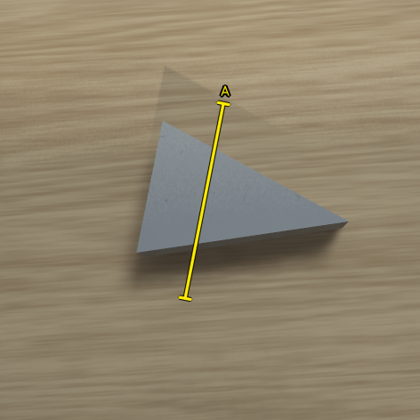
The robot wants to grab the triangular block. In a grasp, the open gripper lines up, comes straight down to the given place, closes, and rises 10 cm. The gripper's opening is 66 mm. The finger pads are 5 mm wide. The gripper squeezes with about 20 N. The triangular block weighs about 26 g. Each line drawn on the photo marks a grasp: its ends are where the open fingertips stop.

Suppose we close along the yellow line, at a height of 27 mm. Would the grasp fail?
Yes
